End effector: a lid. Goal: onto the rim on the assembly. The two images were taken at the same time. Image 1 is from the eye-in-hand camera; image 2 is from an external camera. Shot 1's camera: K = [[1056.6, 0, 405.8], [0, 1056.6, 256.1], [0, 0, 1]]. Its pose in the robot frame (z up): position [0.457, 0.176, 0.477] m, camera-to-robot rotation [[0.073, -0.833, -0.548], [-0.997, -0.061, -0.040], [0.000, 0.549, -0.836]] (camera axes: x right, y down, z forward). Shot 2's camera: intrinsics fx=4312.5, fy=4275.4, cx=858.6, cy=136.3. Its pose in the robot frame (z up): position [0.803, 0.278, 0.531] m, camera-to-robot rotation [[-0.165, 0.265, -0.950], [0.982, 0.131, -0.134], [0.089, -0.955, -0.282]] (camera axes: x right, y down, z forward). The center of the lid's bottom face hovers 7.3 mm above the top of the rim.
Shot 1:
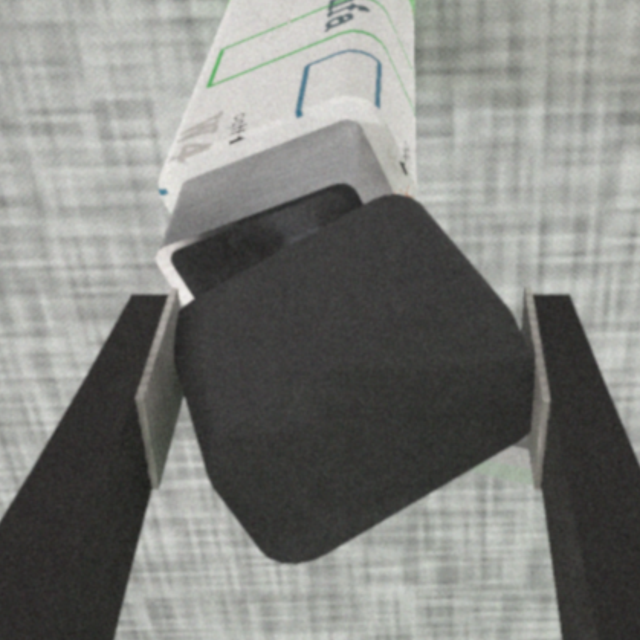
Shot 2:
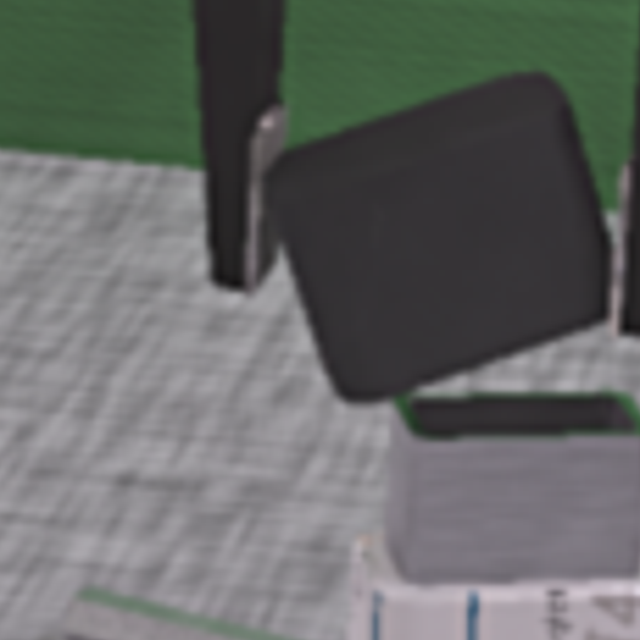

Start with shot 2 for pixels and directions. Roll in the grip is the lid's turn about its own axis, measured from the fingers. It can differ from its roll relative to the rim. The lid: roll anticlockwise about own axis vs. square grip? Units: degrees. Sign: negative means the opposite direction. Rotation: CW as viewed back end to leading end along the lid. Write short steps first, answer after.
Across its leading end, its midline runs from [331, 387] to [620, 285]
Square in the fingers, that would run from [332, 366] to [622, 306]
So it's rolled about 23° anticlockwise
=> 23
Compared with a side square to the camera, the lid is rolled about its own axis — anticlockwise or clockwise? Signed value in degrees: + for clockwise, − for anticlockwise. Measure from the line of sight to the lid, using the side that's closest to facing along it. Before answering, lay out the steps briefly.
Across its leading end, its midline runs from [331, 387] to [620, 285]
Square to the camera, that would run from [329, 383] to [623, 290]
So it's rolled about 6° anticlockwise
=> -6
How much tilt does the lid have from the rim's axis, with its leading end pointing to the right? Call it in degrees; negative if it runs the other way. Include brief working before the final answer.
Leading end at [476, 336]
20 mm back along its center line: [421, 164]
If it were straight, that would be at [489, 156]
The difference has a component of 66.6 px to the left
At about 9.7 px/mm, that's 66.6 / 9.7 = 6.9 mm
Its back end leans asin(6.9 / 20) = 20° that way, so its leading end points to the right
=> 20
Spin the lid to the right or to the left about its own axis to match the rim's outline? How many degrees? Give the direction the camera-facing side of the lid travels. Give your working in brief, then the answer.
Across its leading end, its midline runs from [331, 387] to [620, 285]
Matched to the rim, that would run from [331, 388] to [619, 285]
So it's rolled about 1° to the left
=> 1 degree right
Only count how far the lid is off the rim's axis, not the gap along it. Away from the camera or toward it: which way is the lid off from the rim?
away
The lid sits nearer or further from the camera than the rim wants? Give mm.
Further, 3.1 mm.
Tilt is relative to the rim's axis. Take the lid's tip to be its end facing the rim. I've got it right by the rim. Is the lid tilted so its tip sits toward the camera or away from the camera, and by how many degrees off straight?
Tip away from the camera, 2°
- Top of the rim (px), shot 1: [274, 261]
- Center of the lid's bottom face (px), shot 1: [319, 313]
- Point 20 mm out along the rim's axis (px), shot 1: [253, 368]
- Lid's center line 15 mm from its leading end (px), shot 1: [358, 385]
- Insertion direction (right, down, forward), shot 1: [0.00, -0.55, 0.84]
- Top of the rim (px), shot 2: [523, 414]
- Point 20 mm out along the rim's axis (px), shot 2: [536, 235]
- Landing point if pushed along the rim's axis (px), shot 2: [472, 401]
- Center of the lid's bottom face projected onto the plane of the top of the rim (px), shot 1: [323, 276]
